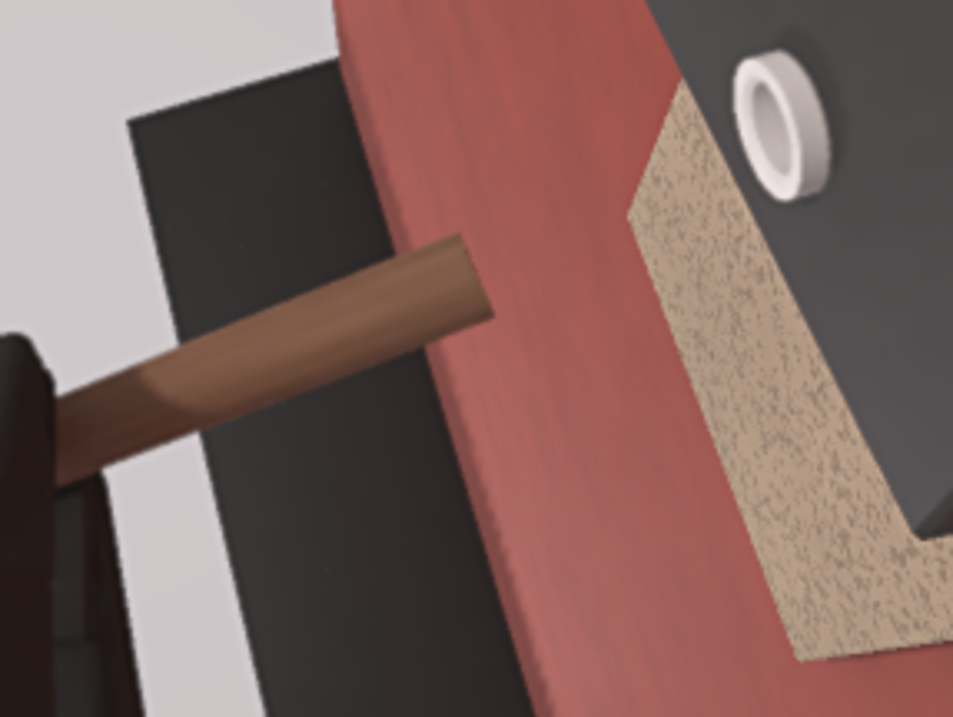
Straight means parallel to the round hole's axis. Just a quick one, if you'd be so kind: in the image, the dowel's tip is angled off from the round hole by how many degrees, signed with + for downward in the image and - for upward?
-8°
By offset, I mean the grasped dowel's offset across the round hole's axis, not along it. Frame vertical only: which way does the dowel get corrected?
Toward the top
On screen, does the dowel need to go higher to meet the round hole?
Yes
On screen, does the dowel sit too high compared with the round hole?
No
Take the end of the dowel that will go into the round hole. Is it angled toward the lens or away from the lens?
Toward the lens
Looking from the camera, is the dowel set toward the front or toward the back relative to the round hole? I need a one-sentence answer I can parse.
It is set toward the front.
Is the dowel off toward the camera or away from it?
toward
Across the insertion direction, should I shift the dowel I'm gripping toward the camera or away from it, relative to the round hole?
I should shift it away from the camera.
